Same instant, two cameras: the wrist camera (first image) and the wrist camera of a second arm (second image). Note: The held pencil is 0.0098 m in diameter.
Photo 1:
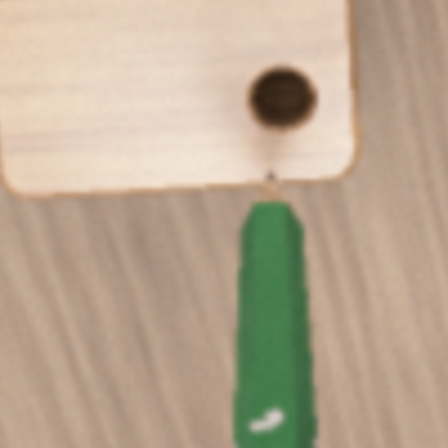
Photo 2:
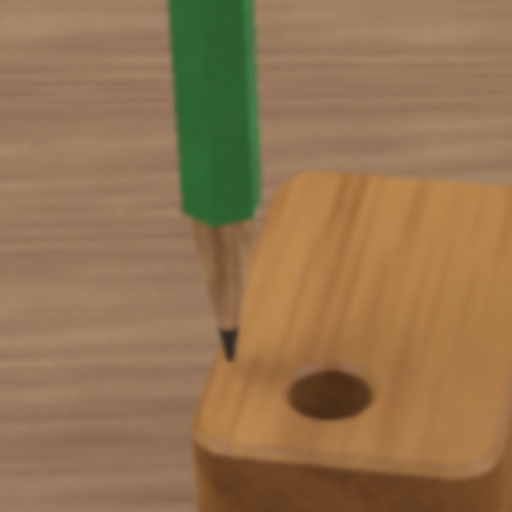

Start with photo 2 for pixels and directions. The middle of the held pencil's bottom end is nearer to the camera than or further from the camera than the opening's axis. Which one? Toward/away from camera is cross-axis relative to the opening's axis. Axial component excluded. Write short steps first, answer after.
Photo 2: leading end at (230, 359), opening at (330, 390)
Photo 1: leading end at (270, 175), opening at (282, 99)
Let g be the gap along the axis, d the offset away from photo 2's camera, and s the offset to the right in photo 2
s ≈ -12.0 mm
In photo 2 it looks 4.0 mm out along the axis: 0.79 g + 0.61 d + 0.02 s = 4.0
In photo 1 it looks -2.5 mm across the axis (right is positive): -0.97 d - 0.23 s = -2.5
Solving: g = 1.2 mm, d = 5.4 mm
Answer: Further
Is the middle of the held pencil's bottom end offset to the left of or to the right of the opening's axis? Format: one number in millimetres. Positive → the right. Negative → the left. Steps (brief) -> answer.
Leading end at (230, 359), opening at (330, 390)
Gap along the axis ≈ 1.1 mm
Pushed straight in, it lands at (230, 366)
Its miss has a component of 98.6 px to the left
Scale that way ≈ 8.22 px/mm
Offset = 98.6 / 8.22 = 12.0 mm
Answer: -12.0
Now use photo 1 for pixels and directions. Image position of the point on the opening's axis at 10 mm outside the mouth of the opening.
(283, 118)
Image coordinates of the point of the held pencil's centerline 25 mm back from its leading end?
(271, 234)
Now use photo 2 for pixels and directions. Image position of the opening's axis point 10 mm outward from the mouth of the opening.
(329, 322)
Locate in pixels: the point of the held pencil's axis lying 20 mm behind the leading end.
(222, 222)
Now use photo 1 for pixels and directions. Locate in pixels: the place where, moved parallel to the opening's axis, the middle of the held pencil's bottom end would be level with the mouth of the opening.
(270, 172)
